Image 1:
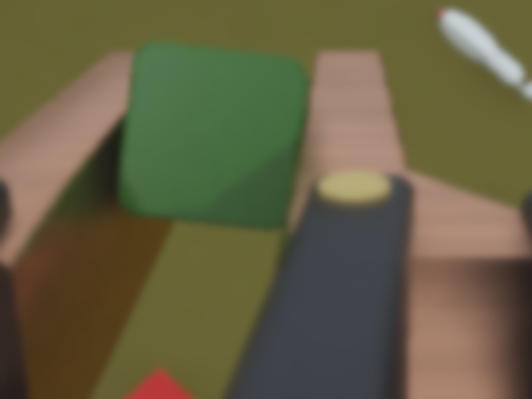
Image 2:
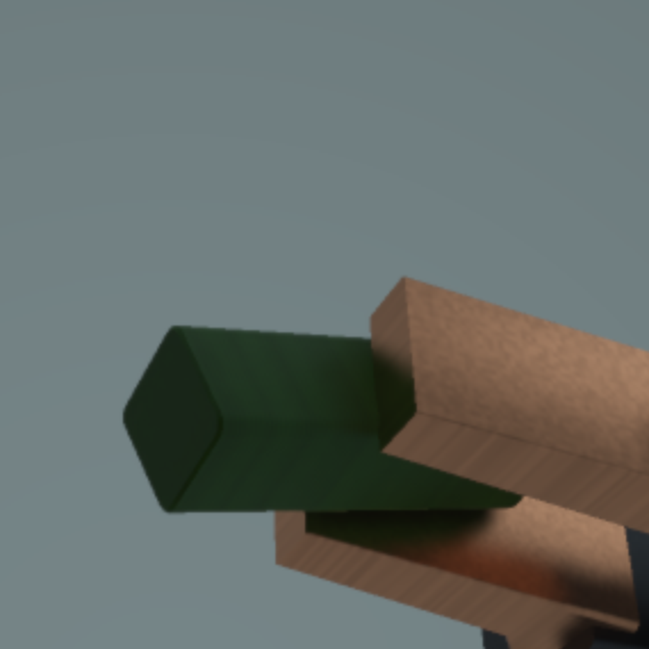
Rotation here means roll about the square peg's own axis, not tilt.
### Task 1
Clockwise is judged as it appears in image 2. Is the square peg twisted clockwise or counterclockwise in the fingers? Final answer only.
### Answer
counterclockwise
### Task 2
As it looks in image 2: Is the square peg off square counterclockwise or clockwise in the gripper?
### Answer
counterclockwise
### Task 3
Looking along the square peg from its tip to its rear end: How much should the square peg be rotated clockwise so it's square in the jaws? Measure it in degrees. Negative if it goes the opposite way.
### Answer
7
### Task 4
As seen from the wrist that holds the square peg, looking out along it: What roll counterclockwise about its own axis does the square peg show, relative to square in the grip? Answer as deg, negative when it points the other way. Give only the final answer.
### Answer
-7
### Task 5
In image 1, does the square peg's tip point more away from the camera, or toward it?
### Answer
away
